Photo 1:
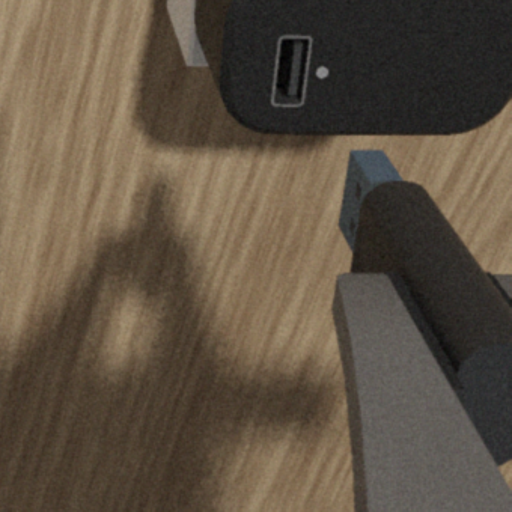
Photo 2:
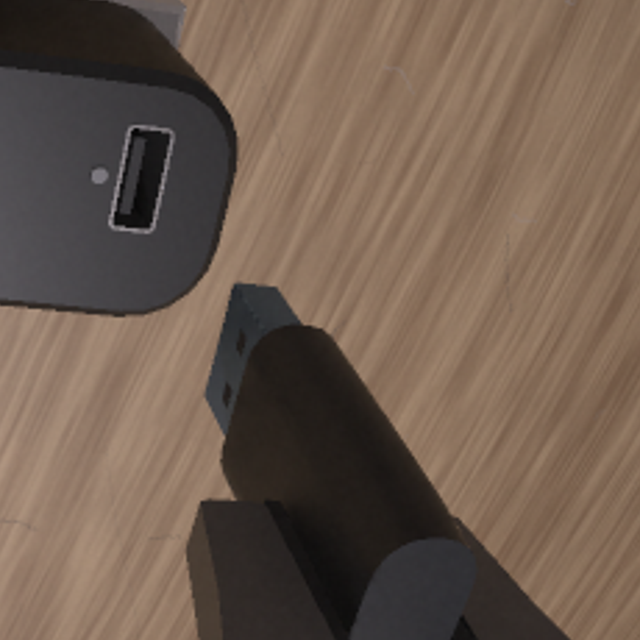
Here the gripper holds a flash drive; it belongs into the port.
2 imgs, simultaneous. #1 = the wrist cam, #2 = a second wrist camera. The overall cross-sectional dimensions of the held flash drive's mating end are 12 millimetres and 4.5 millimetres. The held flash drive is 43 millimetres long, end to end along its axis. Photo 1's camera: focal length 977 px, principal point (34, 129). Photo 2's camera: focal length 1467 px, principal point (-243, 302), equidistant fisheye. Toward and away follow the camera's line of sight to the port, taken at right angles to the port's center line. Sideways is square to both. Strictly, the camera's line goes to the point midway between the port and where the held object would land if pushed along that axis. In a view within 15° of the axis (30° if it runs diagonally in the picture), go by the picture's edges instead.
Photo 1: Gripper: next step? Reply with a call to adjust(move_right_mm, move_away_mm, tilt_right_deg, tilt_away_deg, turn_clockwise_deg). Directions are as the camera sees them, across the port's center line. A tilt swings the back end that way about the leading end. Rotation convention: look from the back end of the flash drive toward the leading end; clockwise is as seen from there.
adjust(0.0, 0.0, 0, 0, 0)
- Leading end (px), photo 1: (359, 188)
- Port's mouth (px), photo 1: (291, 71)
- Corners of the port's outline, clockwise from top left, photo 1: (281, 37), (309, 38), (301, 104), (273, 104)
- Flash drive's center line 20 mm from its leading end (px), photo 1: (409, 272)
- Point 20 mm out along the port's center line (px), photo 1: (320, 121)
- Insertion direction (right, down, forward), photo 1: [0.01, -0.44, 0.90]
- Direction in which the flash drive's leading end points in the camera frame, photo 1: [0.01, -0.44, 0.90]
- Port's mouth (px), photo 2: (141, 179)
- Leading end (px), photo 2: (240, 341)
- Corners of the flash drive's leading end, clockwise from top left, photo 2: (232, 280), (278, 285), (246, 400), (202, 396)
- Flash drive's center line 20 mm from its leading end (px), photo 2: (305, 455)
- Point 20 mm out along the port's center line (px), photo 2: (184, 248)
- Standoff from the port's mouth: 41 mm
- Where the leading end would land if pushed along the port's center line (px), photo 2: (141, 179)
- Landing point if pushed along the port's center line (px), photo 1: (291, 71)
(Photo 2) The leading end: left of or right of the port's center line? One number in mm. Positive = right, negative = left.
0
